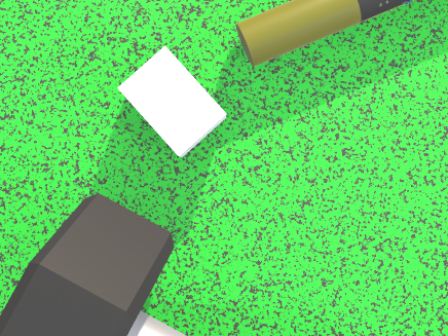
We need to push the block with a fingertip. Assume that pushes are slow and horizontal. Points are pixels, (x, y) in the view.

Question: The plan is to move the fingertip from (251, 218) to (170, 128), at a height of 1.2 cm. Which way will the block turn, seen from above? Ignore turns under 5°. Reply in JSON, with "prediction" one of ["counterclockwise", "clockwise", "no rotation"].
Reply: {"prediction": "clockwise"}
